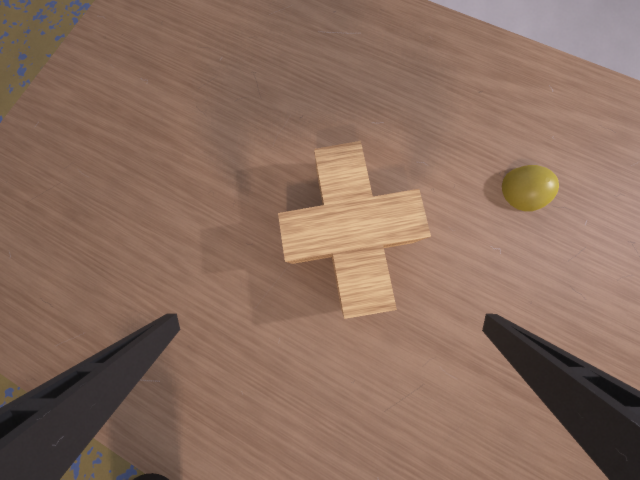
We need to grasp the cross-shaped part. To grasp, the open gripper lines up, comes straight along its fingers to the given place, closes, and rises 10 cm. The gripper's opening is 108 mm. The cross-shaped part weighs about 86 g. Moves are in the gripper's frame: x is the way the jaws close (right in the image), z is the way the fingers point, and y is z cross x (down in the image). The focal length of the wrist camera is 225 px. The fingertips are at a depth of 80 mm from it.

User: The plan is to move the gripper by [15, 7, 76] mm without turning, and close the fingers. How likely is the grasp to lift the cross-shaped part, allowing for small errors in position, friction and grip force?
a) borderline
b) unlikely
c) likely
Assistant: a
